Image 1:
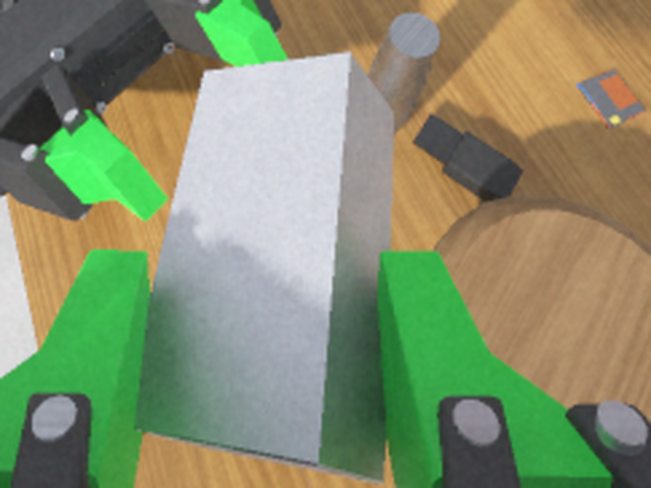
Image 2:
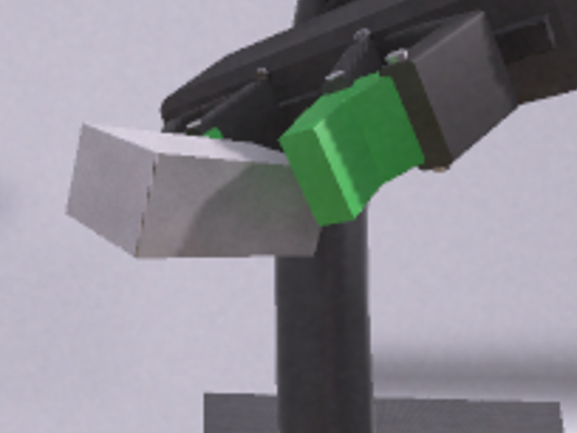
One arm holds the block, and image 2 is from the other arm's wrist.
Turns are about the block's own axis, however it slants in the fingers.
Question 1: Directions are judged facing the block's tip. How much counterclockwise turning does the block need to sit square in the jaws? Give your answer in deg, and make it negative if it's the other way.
+28.0
